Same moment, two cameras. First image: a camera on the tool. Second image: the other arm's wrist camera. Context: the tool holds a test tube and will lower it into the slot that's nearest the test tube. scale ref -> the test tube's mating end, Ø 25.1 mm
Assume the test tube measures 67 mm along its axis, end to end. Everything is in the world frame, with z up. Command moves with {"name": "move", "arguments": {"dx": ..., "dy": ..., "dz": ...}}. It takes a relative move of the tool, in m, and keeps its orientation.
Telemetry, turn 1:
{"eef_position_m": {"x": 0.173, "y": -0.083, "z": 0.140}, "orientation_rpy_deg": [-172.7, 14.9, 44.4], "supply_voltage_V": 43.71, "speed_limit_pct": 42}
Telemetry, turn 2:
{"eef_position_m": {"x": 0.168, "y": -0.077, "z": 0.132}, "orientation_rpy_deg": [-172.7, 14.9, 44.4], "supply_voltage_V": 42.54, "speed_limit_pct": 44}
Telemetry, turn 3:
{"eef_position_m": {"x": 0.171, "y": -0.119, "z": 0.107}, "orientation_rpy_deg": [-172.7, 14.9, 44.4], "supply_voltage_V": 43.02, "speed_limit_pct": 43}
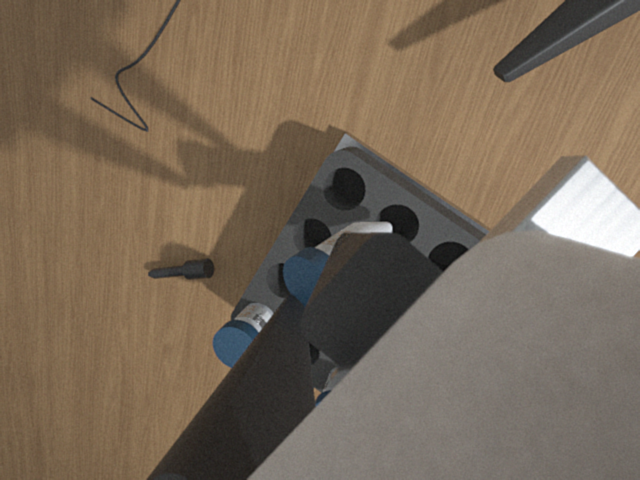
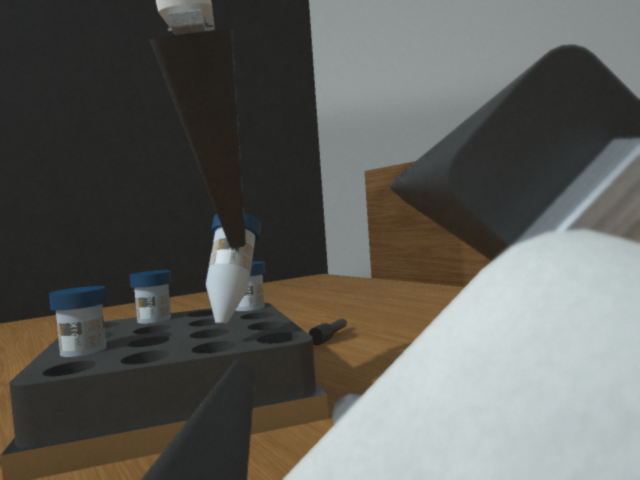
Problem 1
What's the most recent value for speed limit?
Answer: 43%
